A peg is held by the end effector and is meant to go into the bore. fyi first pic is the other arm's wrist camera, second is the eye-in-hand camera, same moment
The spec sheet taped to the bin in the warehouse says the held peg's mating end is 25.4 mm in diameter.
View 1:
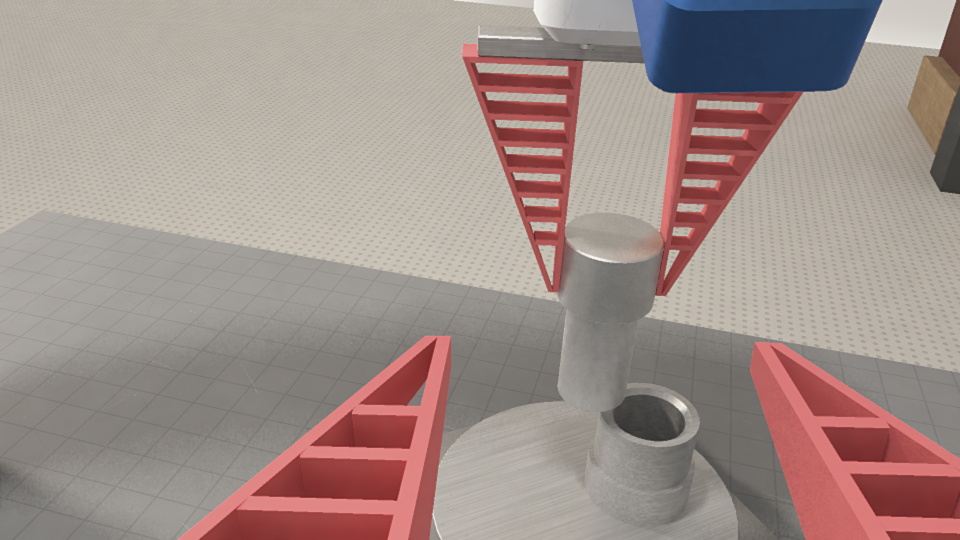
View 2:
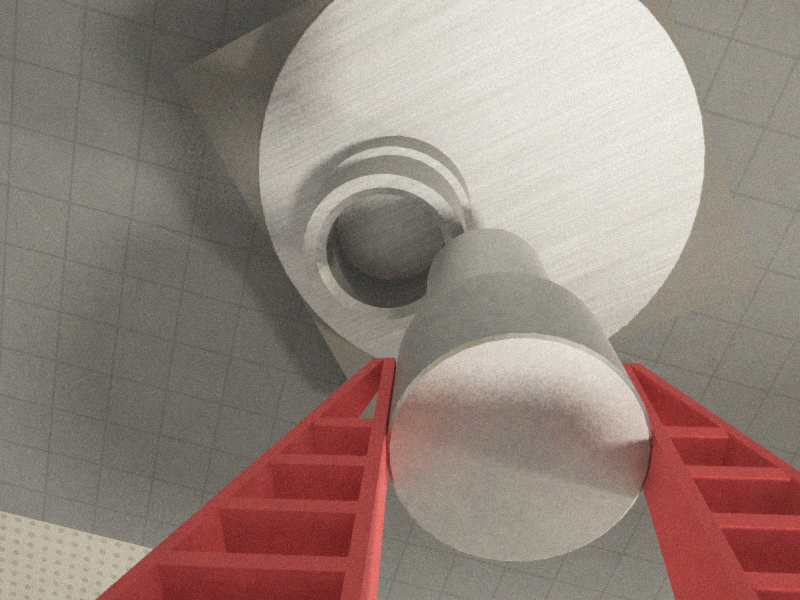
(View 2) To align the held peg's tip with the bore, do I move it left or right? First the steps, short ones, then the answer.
Tip at (485, 283), bore at (385, 255)
Gap along the axis ≈ 6.2 mm
Pushed straight in, it lands at (484, 273)
Its miss has a component of 99.9 px right
Scale that way ≈ 4.46 px/mm
Offset = 99.9 / 4.46 = 22.4 mm
Final answer: Left

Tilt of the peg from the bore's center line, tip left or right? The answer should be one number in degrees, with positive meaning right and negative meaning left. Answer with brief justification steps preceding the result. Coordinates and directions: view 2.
Tip at (485, 283)
50 mm back along its center line: (505, 391)
If it were straight, that would be at (504, 402)
The difference has a component of 0.9 px right
At about 6.69 px/mm, that's 0.9 / 6.69 = 0.1 mm
Its tail end leans asin(0.1 / 50) = 0° that way
Final answer: 0

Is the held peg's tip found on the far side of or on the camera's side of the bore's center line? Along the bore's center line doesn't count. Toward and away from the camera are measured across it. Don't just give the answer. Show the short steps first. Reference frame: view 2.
View 2: tip at (485, 283), bore at (385, 255)
View 1: tip at (591, 391), bore at (649, 413)
Let g be the gap along the axis, d the offset away from view 2's camera, and s the offset to the right in view 2
s ≈ 22.4 mm
In view 2 it looks 0.7 mm out along the axis: 0.33 g + 0.92 d - 0.2 s = 0.7
In view 1 it looks 3.2 mm out along the axis: 0.79 g + 0.6 d - 0.17 s = 3.2
Solving: g = 6.3 mm, d = 3.4 mm
Final answer: Far side

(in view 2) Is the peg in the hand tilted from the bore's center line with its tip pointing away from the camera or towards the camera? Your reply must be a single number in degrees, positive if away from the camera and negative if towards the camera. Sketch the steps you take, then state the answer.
If it were straight, the peg would be seen about 21° from end-on
It's seen about 19° from end-on
Its tail end leans 21 - 19 = 2° towards the camera, so its tip points away from the camera
Final answer: +2
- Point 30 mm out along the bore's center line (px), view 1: (661, 347)
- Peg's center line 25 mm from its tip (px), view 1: (598, 338)
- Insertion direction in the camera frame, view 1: [-0.04, 0.87, 0.50]
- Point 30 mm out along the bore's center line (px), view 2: (372, 308)
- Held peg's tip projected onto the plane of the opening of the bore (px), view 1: (589, 404)

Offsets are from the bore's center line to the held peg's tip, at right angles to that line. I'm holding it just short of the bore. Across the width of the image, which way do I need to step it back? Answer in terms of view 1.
To the right.

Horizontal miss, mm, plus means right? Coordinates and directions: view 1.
-22.6 mm
